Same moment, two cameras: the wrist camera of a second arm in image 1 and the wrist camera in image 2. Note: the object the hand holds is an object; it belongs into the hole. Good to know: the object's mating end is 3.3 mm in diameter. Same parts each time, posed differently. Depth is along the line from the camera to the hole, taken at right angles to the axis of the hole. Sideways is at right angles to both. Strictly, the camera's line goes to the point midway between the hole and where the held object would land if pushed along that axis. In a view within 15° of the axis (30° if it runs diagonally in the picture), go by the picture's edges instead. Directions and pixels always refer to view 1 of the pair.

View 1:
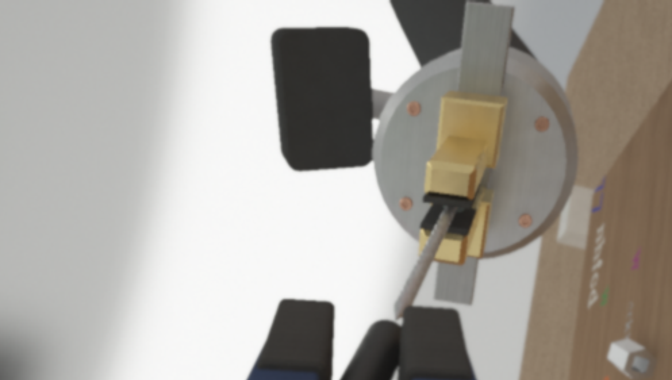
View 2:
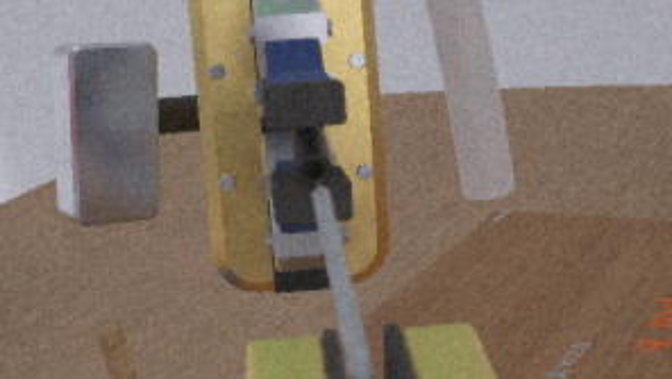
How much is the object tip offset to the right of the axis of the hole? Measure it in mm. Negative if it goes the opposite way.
0.0
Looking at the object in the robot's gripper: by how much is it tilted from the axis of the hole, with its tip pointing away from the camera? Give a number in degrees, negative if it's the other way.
0
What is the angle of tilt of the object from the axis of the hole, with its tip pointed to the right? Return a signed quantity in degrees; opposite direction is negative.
0

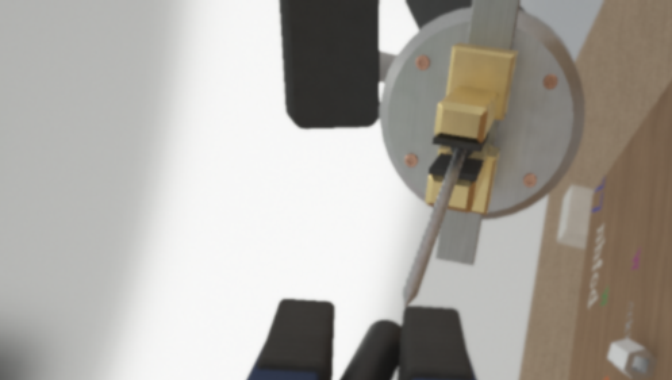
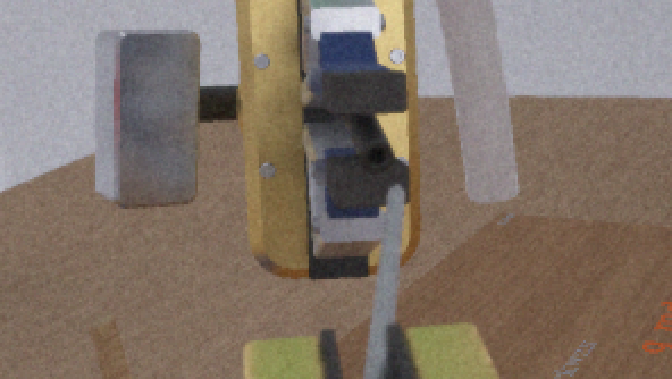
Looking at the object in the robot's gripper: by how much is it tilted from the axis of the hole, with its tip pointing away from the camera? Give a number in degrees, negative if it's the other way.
11

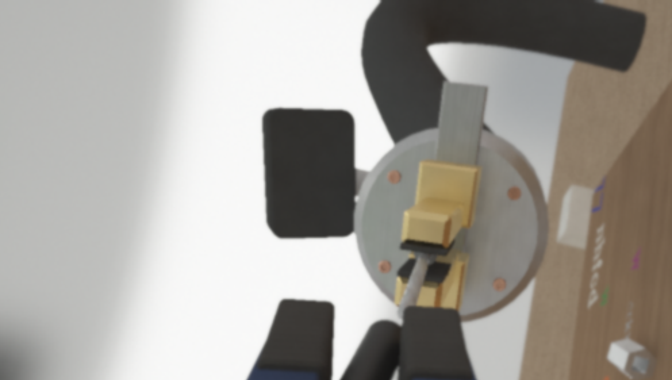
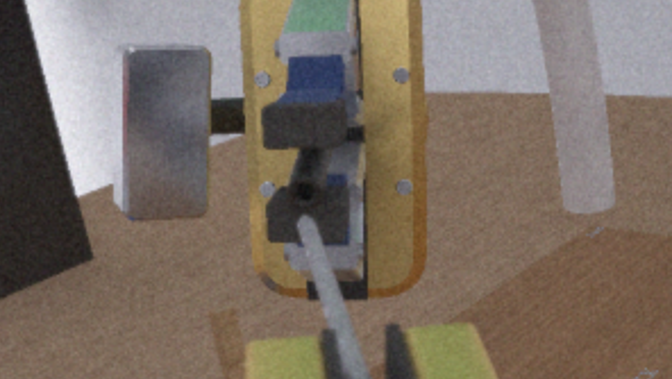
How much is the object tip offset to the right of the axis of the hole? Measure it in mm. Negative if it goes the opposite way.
1.2
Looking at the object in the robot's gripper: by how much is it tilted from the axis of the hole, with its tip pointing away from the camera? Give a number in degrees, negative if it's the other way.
-13
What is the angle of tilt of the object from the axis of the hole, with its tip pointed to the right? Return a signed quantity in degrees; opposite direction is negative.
2

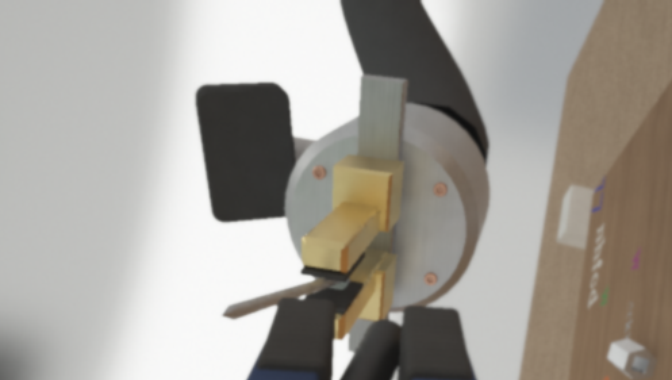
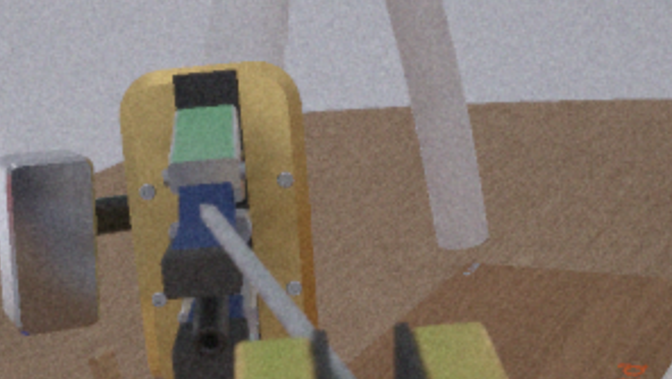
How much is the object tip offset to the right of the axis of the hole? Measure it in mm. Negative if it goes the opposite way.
-25.5
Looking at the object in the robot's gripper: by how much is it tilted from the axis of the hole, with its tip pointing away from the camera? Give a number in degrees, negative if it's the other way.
-15
